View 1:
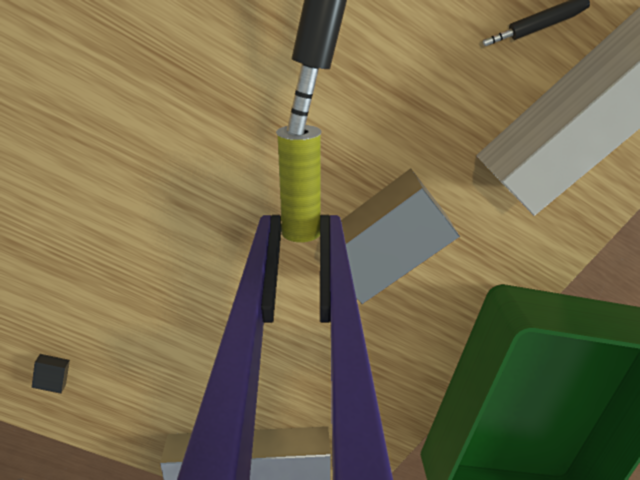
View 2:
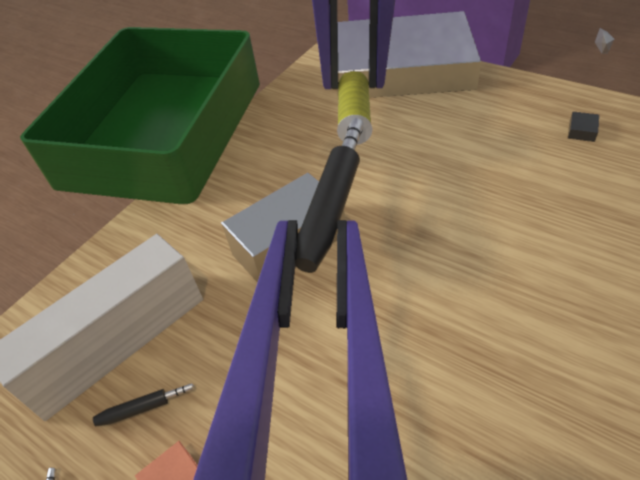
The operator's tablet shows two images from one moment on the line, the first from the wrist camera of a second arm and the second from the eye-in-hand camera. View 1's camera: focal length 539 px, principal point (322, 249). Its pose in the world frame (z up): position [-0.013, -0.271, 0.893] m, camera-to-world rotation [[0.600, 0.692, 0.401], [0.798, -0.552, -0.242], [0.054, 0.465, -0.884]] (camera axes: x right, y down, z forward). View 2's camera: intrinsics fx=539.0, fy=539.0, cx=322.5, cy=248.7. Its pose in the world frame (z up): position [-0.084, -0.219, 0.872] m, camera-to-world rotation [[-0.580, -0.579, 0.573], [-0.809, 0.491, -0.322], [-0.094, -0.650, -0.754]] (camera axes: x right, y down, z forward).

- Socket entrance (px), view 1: (298, 131)
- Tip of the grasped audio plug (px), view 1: (294, 134)
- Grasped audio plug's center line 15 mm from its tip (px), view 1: (312, 58)
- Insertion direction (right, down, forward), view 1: [0.00, 0.86, 0.51]
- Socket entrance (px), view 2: (354, 130)
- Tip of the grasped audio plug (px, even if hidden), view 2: (357, 122)
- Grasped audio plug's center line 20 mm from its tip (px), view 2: (338, 174)
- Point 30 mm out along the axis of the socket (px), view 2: (356, 204)
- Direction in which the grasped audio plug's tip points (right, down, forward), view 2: [0.27, -0.77, 0.59]
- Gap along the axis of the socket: 0.5 mm
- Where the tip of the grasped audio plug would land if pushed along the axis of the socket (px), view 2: (357, 121)
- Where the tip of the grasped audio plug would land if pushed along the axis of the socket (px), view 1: (294, 136)
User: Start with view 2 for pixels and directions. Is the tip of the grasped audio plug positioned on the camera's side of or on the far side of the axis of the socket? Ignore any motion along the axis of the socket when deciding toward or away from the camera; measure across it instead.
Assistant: Camera's side
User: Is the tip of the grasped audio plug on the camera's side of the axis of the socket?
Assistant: Yes
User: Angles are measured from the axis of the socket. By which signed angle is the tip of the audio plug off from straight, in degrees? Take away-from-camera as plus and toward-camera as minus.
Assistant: -5°
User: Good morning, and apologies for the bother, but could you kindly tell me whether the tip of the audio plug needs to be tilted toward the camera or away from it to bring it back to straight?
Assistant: Away
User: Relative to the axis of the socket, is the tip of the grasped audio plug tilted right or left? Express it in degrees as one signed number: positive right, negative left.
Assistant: 14
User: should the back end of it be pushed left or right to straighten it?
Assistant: right
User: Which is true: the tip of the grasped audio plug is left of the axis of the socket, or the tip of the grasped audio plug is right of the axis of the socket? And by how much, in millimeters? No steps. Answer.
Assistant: 0.9 mm right
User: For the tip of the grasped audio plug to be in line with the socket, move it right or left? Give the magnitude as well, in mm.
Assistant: 0.9 mm left
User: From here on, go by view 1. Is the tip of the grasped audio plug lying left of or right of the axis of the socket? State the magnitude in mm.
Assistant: 0.9 mm left
